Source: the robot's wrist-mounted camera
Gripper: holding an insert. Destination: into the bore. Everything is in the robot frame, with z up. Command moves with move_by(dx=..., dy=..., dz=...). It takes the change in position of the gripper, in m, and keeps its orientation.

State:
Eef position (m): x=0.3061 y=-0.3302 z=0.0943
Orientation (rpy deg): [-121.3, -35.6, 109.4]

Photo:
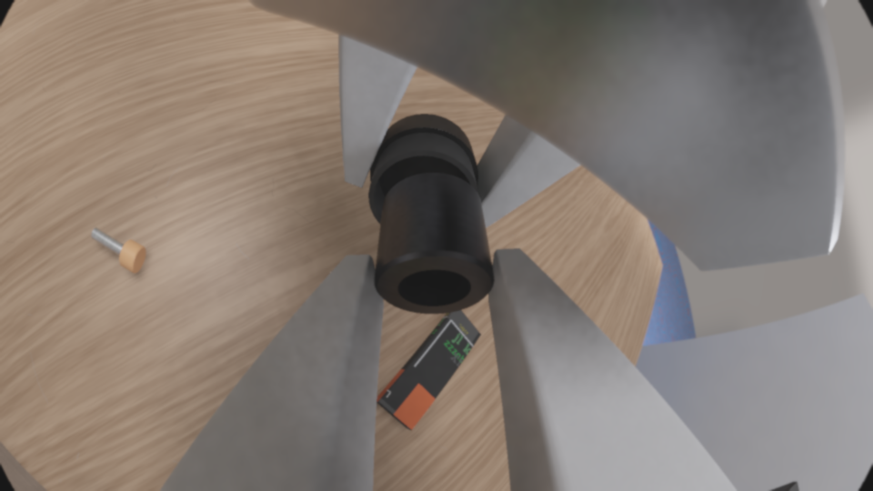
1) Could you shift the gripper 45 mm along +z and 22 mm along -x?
move_by(dx=-0.0220, dy=0.0000, dz=0.0450)
